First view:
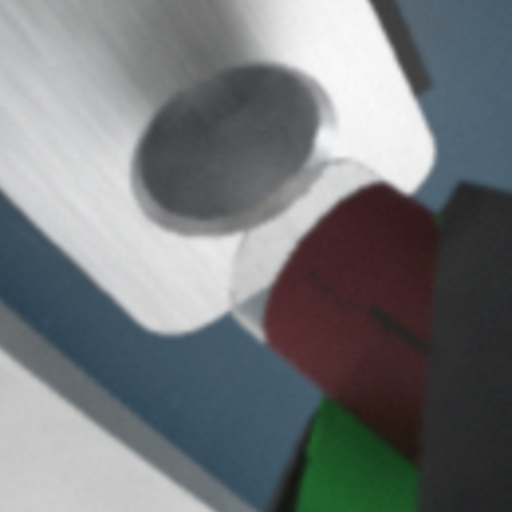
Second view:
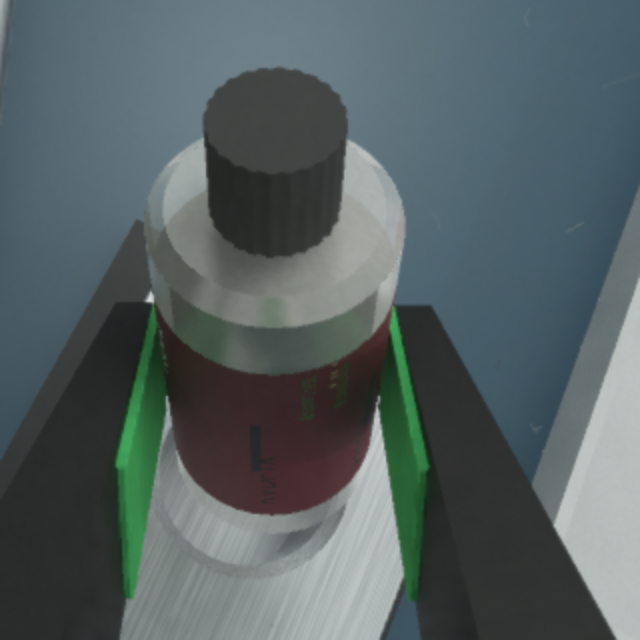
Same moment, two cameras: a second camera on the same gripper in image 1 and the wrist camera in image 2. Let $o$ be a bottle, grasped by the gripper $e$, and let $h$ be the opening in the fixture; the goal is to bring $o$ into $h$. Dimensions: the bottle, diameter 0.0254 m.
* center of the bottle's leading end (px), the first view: (293, 236)
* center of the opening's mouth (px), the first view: (236, 155)
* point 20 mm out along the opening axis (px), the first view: (292, 252)
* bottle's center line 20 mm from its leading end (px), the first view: (410, 325)
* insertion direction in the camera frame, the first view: [-0.45, -0.66, 0.60]
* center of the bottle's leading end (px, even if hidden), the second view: (272, 448)
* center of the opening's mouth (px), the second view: (251, 470)
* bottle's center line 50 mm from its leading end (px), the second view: (274, 219)
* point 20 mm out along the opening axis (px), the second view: (284, 448)
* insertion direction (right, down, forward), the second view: [-0.25, 0.33, 0.91]
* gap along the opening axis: 18.1 mm
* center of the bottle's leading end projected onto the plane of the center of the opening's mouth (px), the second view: (243, 467)
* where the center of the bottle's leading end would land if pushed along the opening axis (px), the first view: (243, 149)
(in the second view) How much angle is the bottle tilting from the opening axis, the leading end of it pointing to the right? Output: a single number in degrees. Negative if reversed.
13
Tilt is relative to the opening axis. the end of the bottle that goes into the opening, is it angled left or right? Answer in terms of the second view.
right
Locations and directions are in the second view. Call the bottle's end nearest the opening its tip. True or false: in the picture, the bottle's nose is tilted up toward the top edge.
False
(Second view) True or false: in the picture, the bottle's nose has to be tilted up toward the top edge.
True
